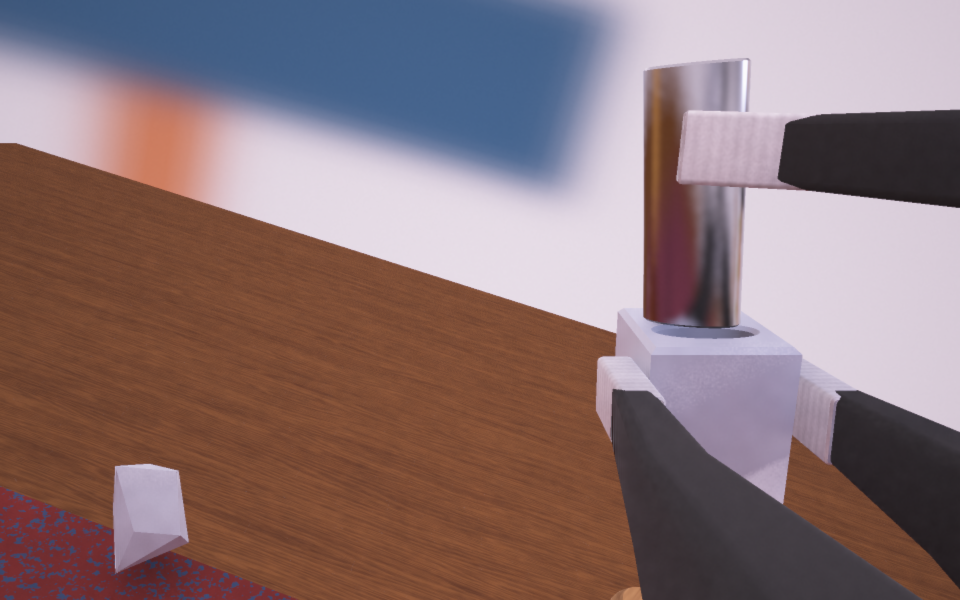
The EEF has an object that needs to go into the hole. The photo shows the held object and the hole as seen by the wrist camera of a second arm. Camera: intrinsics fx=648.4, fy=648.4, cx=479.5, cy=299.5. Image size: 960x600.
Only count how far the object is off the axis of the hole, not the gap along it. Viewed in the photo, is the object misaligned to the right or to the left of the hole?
Left
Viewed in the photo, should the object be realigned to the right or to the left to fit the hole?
Right
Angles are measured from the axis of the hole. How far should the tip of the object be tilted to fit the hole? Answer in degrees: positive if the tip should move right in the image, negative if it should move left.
-3°
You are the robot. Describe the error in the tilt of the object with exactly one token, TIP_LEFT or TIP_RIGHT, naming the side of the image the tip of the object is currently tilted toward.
TIP_RIGHT
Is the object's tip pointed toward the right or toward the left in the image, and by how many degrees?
Toward the right, 3°
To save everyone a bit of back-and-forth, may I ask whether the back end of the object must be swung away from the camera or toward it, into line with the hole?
Away
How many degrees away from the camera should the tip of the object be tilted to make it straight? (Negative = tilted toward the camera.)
-2°
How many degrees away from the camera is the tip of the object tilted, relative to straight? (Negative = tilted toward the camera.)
2°
